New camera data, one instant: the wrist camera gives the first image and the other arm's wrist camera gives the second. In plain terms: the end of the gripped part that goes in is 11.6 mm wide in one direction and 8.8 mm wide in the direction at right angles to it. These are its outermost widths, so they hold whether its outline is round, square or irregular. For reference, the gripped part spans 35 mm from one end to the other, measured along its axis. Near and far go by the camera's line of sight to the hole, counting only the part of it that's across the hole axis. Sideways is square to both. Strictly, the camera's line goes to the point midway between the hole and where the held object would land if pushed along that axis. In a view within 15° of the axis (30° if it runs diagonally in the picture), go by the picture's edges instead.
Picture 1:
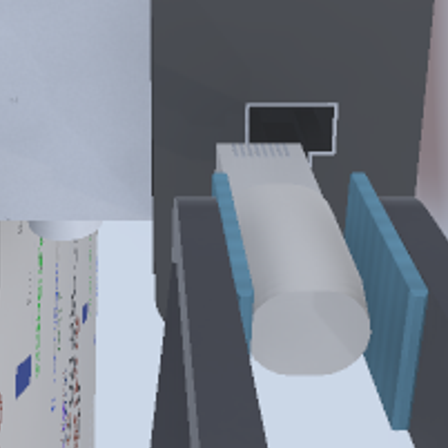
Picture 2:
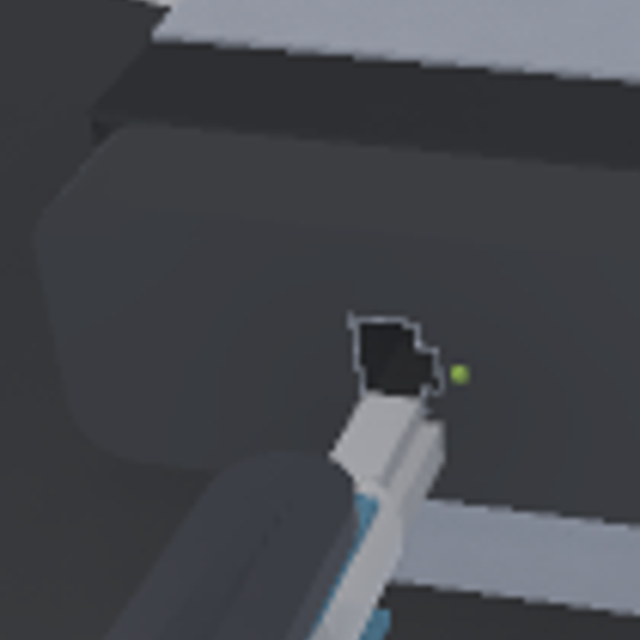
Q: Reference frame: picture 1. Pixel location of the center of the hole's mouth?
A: x=290, y=129
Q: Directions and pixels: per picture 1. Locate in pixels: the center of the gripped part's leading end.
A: x=256, y=163
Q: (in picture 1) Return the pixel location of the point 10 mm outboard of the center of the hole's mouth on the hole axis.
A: x=301, y=161
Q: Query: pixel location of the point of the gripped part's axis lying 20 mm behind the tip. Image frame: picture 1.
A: x=282, y=247
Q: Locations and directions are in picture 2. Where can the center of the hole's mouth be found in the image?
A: x=389, y=364
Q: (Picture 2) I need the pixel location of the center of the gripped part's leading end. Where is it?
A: x=397, y=435
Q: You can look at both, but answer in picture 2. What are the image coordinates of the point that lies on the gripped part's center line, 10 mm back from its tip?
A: x=368, y=491
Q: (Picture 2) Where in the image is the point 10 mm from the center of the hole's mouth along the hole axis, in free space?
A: x=358, y=419
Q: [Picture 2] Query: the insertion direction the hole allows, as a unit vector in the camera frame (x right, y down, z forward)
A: [0.22, -0.46, 0.86]
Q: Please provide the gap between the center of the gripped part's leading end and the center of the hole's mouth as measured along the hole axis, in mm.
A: 5.8
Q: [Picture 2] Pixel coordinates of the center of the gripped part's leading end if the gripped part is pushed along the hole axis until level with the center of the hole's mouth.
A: x=415, y=403
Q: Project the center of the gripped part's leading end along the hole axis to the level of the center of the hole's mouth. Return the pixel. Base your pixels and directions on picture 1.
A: x=252, y=145
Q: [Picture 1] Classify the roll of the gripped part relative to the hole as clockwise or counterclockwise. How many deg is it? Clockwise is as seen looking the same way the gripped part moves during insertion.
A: 1 deg clockwise
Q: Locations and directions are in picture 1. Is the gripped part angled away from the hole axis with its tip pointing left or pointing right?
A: left
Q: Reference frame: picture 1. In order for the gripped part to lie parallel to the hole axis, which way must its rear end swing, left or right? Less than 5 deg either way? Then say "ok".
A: ok
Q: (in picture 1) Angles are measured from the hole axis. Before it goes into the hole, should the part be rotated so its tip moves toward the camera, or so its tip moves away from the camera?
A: It should be rotated so its tip moves away from the camera.
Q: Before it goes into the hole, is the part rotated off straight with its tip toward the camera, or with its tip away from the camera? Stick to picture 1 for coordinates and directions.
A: It's rotated with its tip toward the camera.
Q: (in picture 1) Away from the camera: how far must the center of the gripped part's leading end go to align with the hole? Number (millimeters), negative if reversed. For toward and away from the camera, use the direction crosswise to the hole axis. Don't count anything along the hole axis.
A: -0.9
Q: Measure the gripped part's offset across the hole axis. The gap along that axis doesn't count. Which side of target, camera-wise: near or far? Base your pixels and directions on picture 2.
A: Far.
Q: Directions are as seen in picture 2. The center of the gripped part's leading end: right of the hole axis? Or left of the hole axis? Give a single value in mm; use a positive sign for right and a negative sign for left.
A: +4.9
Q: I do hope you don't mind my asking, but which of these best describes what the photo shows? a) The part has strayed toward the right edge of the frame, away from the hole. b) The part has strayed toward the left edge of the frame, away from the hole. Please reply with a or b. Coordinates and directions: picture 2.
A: a
